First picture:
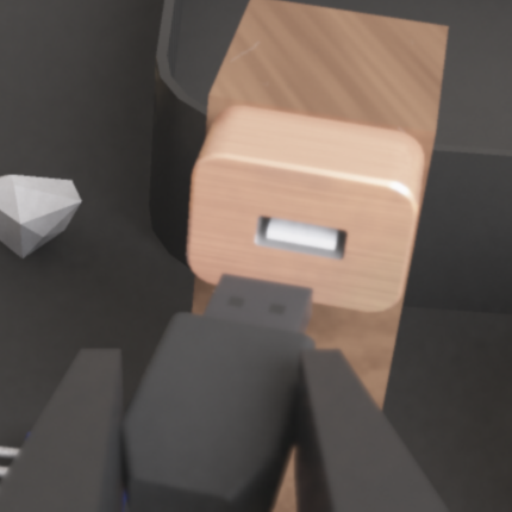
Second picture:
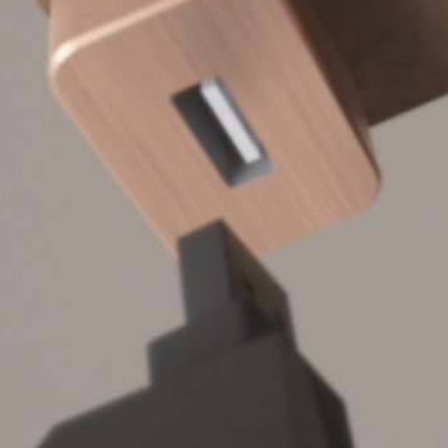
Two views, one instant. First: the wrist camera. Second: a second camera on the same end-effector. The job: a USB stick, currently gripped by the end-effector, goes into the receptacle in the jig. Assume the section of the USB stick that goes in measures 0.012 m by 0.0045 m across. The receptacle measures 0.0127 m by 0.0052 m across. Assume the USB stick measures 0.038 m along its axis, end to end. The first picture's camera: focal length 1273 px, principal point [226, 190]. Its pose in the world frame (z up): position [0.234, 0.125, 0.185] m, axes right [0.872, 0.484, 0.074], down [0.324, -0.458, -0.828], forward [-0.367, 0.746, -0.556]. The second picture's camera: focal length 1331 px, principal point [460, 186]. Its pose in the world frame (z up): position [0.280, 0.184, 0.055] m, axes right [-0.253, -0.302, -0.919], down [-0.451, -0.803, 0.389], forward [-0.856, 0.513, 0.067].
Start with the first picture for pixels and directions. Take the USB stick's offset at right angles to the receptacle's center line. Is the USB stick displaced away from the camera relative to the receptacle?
No
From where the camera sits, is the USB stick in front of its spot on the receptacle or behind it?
in front
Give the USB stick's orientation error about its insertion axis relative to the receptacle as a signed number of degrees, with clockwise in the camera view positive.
-4°
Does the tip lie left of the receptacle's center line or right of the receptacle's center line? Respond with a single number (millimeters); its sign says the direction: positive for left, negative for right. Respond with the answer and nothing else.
2.4
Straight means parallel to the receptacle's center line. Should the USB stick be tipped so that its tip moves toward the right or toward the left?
Its tip should move toward the left.
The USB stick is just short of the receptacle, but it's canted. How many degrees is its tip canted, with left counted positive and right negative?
-4°
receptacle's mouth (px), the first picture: [300, 237]
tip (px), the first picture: [267, 293]
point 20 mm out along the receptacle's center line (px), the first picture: [277, 327]
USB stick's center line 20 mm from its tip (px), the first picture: [225, 394]
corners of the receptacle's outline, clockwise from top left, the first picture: [257, 214], [348, 230], [343, 260], [254, 244]
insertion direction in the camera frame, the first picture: [0.19, -0.53, 0.82]
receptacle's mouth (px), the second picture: [224, 133]
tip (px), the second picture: [233, 265]
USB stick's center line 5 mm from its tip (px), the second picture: [239, 308]
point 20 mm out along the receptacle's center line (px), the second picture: [242, 277]
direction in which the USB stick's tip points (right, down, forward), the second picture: [-0.23, -0.68, 0.70]
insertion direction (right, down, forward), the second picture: [-0.21, -0.63, 0.75]
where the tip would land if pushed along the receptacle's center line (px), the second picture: [219, 156]
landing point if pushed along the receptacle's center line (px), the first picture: [285, 225]
